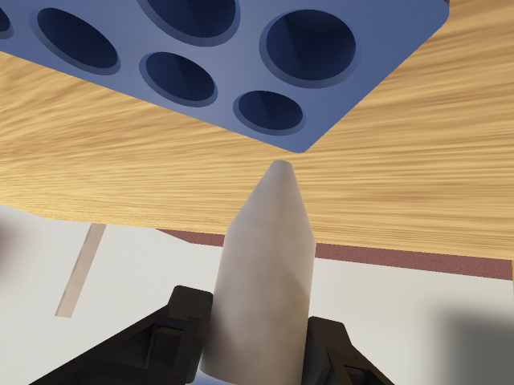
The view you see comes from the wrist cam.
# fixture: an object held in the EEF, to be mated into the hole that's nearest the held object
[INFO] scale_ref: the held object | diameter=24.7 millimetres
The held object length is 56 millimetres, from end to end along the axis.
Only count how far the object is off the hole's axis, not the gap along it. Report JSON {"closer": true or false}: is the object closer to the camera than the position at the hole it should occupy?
{"closer": false}

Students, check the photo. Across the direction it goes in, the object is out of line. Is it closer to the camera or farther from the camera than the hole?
Farther

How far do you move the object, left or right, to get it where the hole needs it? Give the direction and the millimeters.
1 mm right

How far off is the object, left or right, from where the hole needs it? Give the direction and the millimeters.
1 mm left

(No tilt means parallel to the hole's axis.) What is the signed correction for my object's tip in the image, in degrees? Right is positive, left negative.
3°

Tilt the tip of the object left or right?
Right
